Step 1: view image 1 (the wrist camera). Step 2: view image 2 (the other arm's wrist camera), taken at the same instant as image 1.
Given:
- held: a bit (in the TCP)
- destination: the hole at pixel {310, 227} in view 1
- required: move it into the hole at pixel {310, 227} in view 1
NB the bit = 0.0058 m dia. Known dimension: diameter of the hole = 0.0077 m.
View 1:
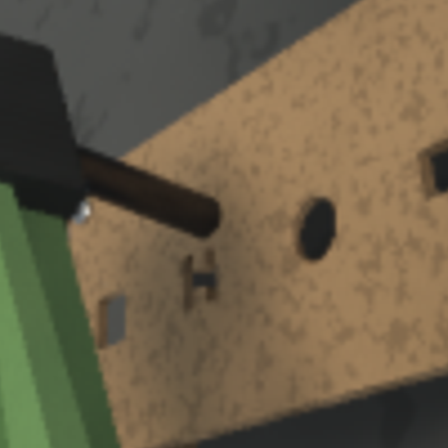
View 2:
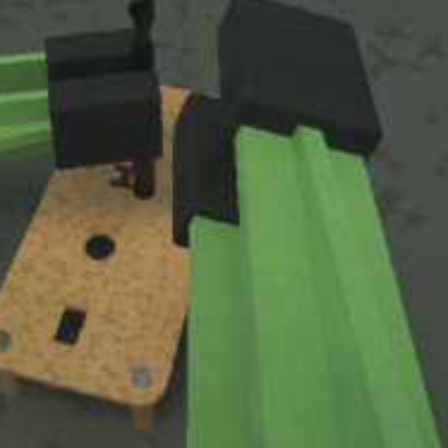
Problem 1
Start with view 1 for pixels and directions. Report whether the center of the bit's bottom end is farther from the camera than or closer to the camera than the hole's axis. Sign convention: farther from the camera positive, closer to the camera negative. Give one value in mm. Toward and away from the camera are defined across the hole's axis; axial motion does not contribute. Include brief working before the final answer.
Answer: View 1: leading end at [210, 219], hole at [310, 227]
View 2: leading end at [144, 191], hole at [100, 244]
Let g be the gap along the axis, d the offset away from view 1's camera, and s the offset downward in view 1
s ≈ 2.9 mm
In view 1 it looks 11.7 mm out along the axis: 0.8 g + 0.6 d - 0.01 s = 11.7
In view 2 it looks 12.5 mm across the axis (right is positive): 0.78 d - 0.63 s = 12.5
Solving: g = 0.9 mm, d = 18.4 mm
Answer: 18.4

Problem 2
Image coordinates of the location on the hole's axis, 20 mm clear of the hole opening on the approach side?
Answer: [159, 178]

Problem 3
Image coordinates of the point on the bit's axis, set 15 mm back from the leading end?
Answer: [113, 181]

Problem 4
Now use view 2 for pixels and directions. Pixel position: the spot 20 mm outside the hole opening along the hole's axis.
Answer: [96, 193]

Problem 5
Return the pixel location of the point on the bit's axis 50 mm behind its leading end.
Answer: [141, 61]

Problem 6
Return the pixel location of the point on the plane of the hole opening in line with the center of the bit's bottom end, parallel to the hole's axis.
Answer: [144, 194]

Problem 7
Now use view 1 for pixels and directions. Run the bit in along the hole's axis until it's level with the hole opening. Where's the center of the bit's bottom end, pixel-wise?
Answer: [216, 221]
